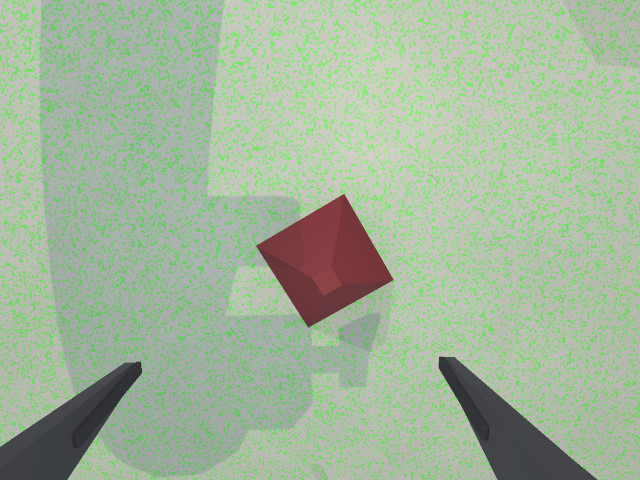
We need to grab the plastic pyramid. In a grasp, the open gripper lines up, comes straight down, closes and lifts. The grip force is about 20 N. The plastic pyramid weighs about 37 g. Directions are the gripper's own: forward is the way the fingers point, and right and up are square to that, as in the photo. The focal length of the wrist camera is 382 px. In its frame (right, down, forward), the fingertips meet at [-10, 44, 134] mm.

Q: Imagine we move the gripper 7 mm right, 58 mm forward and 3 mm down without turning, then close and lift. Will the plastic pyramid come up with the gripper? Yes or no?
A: No

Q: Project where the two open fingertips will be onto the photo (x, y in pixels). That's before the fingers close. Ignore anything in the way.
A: [209, 311] and [415, 308]

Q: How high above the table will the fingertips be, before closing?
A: 20 mm
